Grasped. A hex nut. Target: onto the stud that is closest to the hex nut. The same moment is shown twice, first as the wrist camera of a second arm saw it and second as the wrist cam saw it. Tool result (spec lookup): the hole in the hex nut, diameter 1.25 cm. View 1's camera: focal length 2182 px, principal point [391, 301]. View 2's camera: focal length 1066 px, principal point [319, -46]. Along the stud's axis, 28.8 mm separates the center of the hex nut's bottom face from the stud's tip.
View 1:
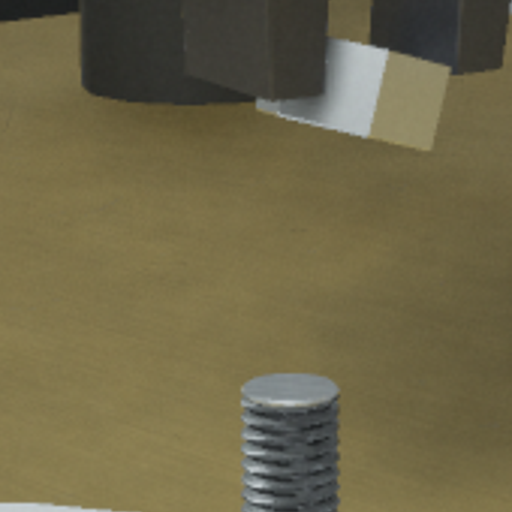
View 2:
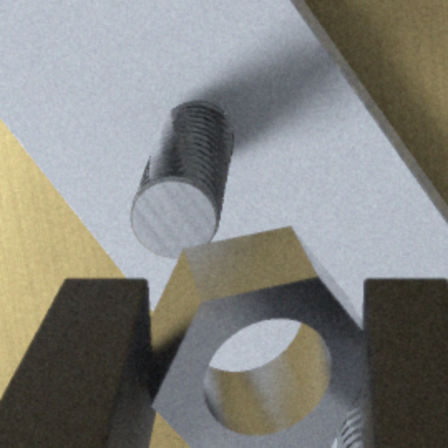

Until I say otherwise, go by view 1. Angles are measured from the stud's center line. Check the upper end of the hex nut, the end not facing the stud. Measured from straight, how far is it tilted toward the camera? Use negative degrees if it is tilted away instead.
-10°

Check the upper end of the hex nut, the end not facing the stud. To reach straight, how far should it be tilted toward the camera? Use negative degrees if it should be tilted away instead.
10°

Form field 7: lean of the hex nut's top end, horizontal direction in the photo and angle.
Right, 13°

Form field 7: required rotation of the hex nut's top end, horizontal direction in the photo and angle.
Left, 13°

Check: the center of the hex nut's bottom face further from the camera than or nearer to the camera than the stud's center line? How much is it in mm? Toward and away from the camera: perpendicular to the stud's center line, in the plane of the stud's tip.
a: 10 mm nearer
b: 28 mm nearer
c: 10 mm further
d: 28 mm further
c

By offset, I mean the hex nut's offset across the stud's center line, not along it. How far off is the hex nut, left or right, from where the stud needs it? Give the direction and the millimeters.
6 mm right

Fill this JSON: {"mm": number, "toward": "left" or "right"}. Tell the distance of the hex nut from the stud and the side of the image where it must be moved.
{"mm": 6, "toward": "left"}
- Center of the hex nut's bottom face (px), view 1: [342, 130]
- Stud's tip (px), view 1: [290, 386]
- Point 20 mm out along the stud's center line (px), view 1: [289, 221]
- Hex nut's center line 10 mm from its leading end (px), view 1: [361, 48]
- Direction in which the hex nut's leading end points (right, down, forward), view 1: [-0.23, 0.97, 0.08]
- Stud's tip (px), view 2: [173, 219]
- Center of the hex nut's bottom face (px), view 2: [245, 318]
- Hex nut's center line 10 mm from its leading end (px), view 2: [268, 376]
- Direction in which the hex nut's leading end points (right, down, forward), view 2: [-0.28, -0.24, 0.93]
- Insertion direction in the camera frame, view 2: [0.00, -0.24, 0.97]
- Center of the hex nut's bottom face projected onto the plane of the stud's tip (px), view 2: [260, 192]
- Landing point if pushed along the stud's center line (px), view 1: [341, 361]

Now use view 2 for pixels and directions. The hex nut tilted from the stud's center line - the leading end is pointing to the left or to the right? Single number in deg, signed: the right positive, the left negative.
-16

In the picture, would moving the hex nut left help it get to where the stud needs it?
Yes

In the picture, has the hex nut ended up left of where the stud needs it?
No
